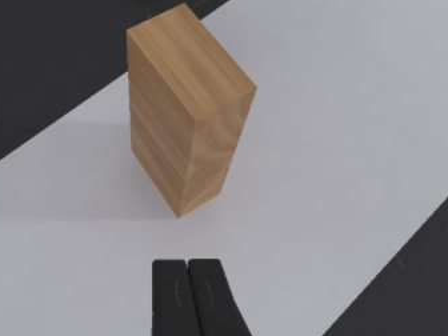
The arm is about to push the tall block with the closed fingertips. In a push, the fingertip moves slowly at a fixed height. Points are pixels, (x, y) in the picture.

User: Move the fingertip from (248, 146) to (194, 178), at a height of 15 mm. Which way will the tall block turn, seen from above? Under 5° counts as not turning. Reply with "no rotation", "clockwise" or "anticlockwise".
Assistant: clockwise

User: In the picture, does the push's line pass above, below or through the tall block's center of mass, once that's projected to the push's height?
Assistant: Below it

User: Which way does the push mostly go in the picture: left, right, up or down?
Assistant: left
